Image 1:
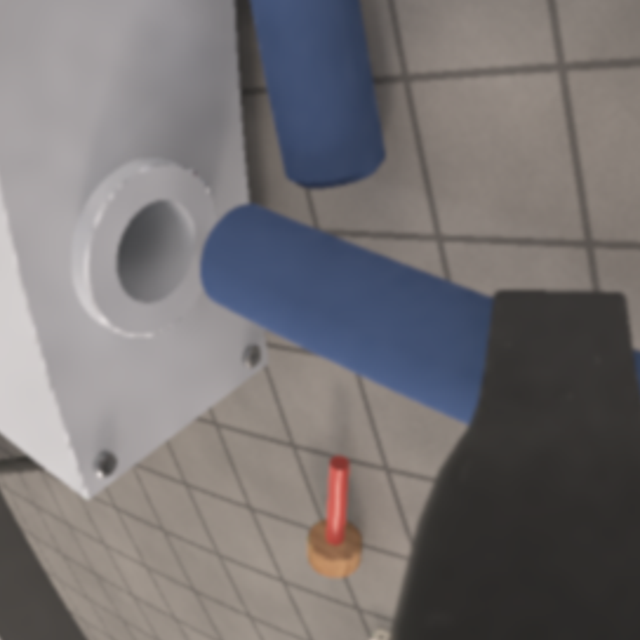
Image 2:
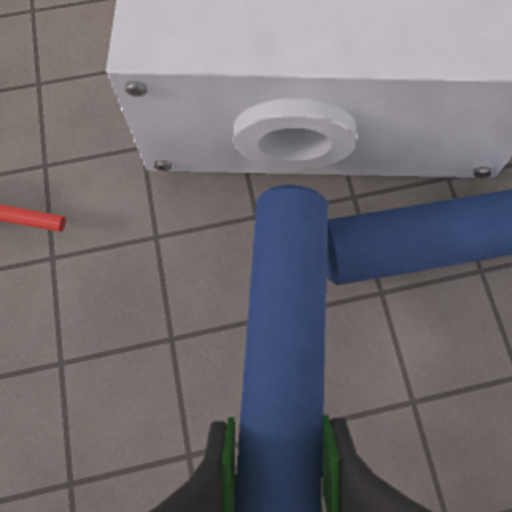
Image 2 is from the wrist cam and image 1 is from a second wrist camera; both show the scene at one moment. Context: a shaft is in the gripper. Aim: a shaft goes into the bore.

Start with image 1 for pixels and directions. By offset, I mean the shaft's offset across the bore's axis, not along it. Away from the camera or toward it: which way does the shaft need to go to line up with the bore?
toward

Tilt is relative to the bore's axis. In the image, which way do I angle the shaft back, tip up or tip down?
Tip down

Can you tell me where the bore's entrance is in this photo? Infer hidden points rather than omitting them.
(157, 252)

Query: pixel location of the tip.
(232, 251)

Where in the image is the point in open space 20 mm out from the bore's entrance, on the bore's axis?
(241, 287)

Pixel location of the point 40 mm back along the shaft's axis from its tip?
(431, 340)

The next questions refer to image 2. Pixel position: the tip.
(292, 196)

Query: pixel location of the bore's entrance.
(294, 145)

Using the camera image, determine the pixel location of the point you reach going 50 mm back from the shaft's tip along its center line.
(282, 413)

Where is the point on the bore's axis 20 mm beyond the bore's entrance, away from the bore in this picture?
(294, 223)

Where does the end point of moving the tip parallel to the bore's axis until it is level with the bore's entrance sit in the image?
(293, 158)

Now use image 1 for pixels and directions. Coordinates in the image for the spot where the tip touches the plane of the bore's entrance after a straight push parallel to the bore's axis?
(189, 235)
